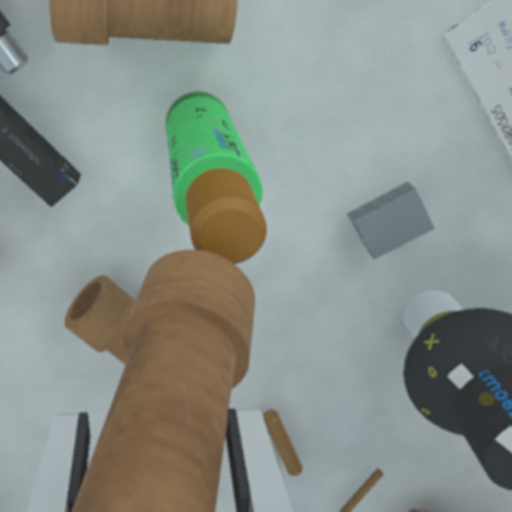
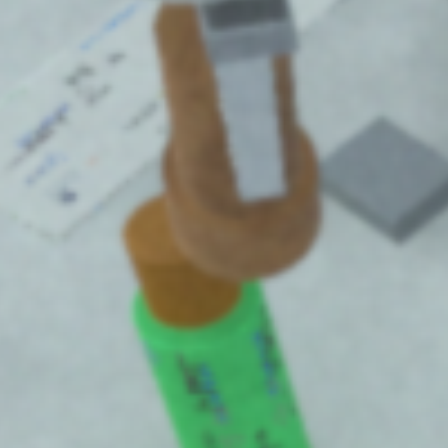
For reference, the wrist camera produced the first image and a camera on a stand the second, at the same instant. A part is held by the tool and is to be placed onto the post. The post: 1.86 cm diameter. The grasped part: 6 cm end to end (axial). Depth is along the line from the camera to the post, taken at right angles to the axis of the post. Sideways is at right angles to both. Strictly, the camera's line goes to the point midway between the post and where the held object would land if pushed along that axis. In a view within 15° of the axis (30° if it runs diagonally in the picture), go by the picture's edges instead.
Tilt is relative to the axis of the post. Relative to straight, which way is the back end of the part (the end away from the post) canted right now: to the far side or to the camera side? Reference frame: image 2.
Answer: Camera side
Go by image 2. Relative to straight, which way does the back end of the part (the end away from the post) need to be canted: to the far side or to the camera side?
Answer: Far side
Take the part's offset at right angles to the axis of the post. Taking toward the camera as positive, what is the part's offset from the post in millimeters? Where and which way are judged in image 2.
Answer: 8.4 mm
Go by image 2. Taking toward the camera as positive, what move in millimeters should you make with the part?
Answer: -8.4 mm
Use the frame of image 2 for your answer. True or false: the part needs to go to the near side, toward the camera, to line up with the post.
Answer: False
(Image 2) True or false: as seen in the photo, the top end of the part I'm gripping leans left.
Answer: False
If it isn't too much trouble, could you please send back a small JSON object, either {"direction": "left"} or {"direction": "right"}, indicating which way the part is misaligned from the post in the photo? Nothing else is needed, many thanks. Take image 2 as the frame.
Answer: {"direction": "right"}
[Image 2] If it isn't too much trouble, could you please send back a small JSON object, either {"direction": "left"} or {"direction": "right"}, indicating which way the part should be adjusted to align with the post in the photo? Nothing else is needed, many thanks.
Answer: {"direction": "left"}
